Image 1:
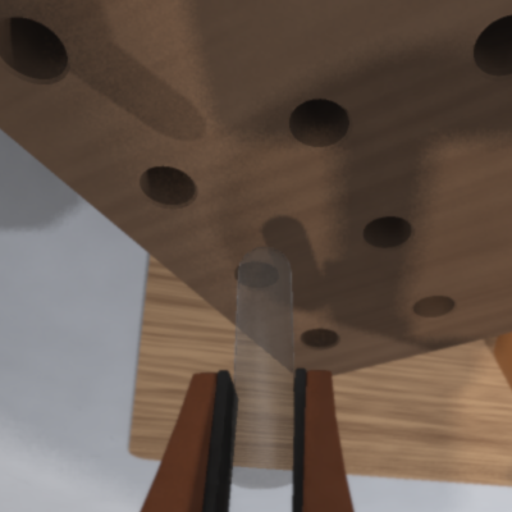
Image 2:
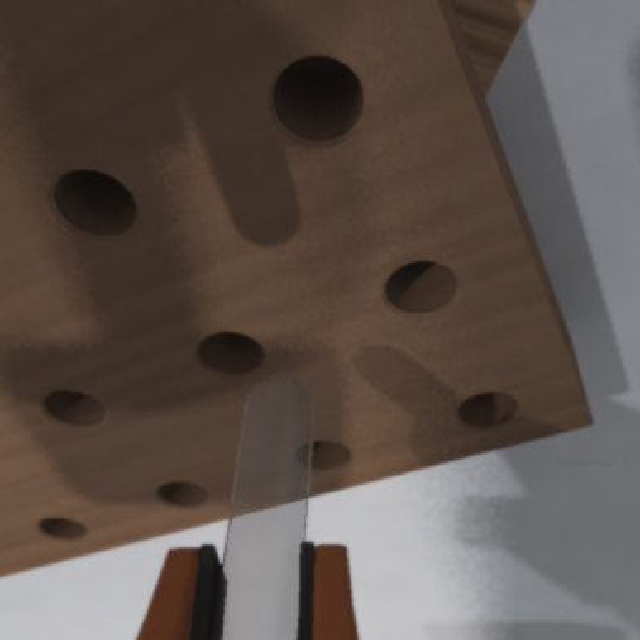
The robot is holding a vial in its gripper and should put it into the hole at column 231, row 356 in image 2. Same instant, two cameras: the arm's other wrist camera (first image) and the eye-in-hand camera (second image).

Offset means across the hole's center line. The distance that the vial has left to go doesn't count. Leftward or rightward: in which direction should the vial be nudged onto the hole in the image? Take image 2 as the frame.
Leftward
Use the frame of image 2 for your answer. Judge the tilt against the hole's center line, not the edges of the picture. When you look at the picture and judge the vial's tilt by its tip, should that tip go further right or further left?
The tip should go further left.
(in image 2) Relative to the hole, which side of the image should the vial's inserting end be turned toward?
Left
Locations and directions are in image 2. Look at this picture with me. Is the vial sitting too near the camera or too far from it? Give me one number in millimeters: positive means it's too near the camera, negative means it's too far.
+14.5 mm
